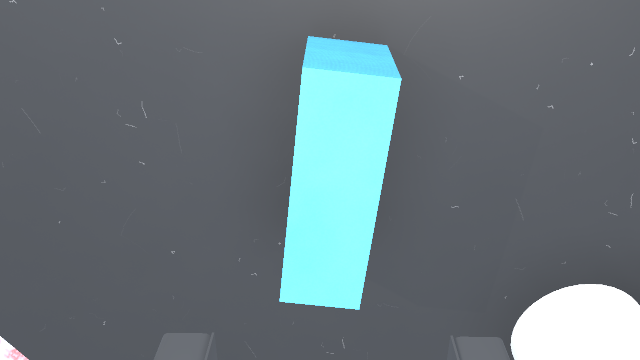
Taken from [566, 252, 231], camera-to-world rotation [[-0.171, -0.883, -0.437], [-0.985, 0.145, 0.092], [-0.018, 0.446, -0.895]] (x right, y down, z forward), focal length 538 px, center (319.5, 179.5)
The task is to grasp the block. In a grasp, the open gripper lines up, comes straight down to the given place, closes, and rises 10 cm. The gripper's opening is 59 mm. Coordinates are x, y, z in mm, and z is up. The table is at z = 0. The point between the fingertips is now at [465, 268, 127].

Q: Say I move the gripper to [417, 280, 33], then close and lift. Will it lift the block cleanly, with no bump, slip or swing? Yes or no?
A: Yes
